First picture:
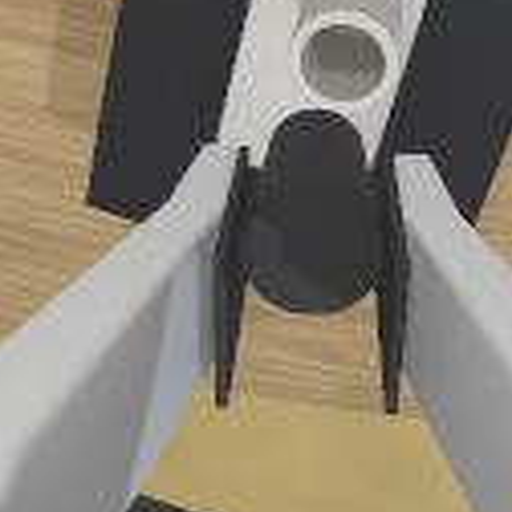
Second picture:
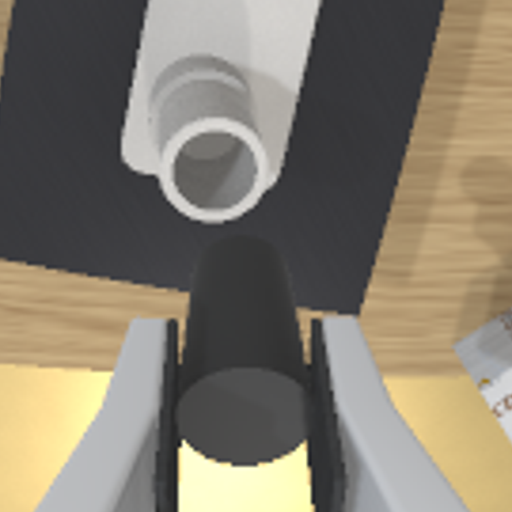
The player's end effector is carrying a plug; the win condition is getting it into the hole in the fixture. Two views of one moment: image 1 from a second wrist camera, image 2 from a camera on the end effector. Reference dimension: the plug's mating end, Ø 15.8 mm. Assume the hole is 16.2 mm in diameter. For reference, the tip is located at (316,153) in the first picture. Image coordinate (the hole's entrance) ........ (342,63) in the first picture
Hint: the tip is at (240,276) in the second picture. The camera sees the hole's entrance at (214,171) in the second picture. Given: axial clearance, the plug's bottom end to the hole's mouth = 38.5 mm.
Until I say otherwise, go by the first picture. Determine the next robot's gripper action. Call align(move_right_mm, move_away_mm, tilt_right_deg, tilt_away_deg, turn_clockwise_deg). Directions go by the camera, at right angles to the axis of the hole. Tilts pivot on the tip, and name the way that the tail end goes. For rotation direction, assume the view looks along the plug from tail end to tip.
align(1.5, 3.2, -4, 8, 0)
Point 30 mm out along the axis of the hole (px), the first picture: (327,144)
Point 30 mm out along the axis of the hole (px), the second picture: (228,233)
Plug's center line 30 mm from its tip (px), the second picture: (245,412)
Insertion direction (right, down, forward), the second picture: [-0.08, -0.21, 0.97]
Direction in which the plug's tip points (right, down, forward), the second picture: [0.00, -0.34, 0.94]
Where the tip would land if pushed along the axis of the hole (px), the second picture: (220,187)
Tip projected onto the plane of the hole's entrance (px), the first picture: (338,47)
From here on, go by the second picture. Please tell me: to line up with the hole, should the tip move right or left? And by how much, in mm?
Left, 0.4 mm
